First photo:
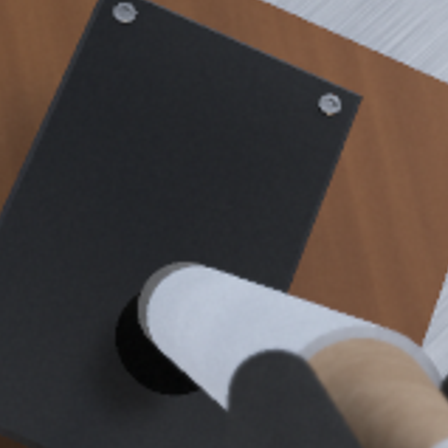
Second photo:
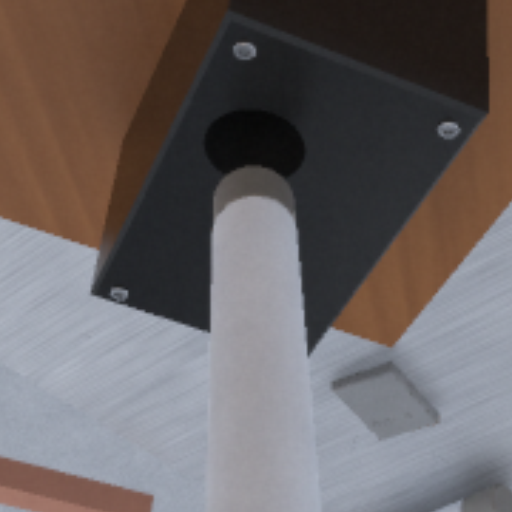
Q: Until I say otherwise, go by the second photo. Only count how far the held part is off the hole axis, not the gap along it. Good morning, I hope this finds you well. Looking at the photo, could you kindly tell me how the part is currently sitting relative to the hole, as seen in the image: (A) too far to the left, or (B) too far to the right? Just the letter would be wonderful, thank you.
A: B

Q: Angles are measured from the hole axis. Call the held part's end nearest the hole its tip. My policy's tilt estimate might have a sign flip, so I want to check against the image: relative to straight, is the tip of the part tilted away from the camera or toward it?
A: The tip is tilted away from the camera.

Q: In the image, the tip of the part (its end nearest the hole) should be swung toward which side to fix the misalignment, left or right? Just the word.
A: right

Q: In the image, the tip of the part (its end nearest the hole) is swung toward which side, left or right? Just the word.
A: left

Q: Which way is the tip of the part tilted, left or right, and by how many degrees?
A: Left, 4 degrees

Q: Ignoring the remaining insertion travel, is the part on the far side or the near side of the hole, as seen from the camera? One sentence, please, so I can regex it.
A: It is on the far side.

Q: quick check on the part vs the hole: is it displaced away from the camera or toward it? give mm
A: away from the camera, 2 mm
